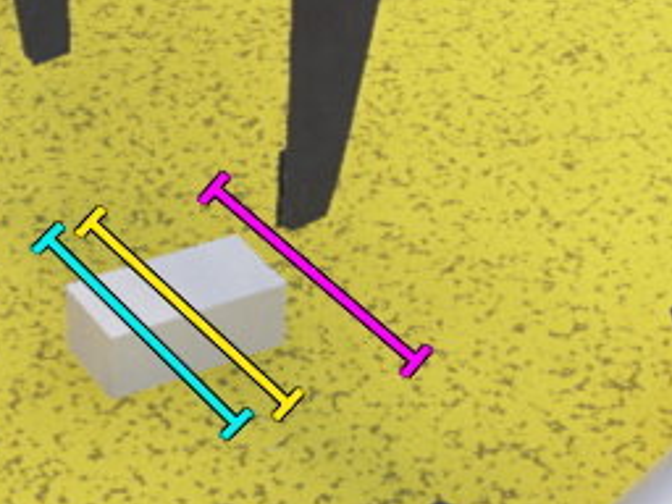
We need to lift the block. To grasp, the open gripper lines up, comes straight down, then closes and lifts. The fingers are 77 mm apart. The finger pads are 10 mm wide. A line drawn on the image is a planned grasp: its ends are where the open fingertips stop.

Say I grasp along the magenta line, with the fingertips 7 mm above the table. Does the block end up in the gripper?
No
